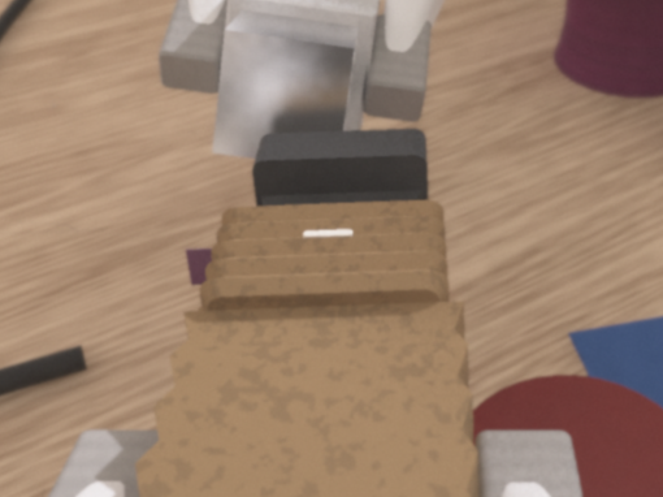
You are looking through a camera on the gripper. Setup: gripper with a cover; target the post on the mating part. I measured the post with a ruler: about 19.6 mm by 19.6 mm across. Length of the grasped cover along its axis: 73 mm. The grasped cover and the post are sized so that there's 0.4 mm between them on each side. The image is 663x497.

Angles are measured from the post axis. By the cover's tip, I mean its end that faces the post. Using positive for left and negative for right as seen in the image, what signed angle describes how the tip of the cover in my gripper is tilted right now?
3°
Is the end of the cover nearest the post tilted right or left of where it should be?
left
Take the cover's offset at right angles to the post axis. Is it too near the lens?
No
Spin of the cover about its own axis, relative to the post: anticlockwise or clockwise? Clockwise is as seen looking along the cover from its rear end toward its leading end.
Anticlockwise
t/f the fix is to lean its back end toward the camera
true
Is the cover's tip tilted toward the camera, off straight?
Yes.
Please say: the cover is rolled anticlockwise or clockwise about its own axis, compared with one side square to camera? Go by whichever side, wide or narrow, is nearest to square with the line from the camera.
Anticlockwise
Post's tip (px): x=282, y=101
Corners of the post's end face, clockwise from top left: x=224, y=29, x=354, y=48, x=337, y=170, x=212, y=152
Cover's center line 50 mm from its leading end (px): x=324, y=446
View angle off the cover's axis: 32°
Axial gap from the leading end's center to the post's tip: 3.4 mm
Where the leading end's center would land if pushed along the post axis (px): x=348, y=193
